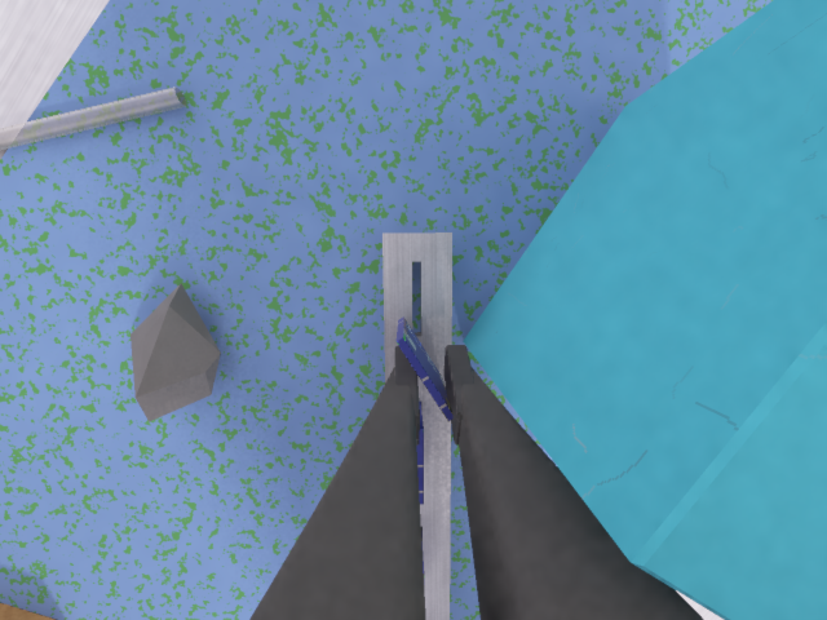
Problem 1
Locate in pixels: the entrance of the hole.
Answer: (416, 299)
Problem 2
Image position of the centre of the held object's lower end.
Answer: (420, 348)
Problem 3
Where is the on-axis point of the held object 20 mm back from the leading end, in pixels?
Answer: (423, 365)
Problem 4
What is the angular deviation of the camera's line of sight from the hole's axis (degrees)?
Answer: 6
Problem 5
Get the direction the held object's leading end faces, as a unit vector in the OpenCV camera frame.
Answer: [-0.03, -0.13, 0.99]
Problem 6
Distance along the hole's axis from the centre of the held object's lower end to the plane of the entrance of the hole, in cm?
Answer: Unclear from nearly end-on: about 0 to 0.5 cm. A look from the side would settle it.
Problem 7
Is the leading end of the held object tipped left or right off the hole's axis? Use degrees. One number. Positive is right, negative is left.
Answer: 0
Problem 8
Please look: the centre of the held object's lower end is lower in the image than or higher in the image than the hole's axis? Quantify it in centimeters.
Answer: 1.6 cm lower
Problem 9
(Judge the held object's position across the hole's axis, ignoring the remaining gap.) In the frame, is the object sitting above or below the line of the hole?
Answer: Below
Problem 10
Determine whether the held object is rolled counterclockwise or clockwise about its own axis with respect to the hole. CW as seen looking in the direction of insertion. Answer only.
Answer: counterclockwise
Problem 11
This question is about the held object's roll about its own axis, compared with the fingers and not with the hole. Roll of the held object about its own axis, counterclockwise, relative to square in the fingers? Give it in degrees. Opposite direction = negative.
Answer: 32
